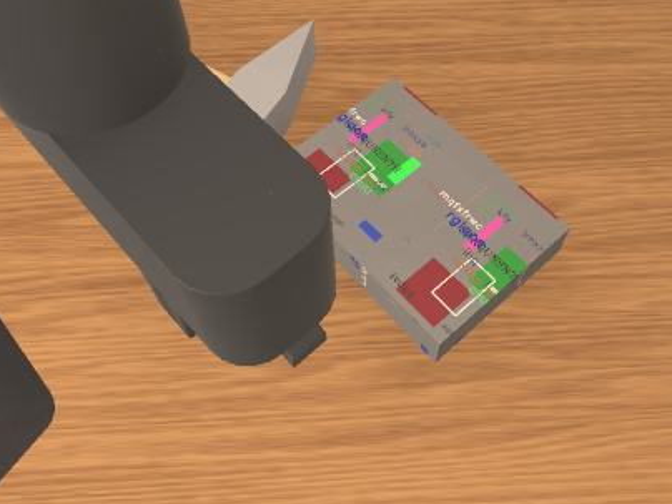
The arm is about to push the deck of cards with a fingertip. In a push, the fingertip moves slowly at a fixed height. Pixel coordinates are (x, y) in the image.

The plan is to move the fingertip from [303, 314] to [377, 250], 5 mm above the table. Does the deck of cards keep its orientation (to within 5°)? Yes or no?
Yes
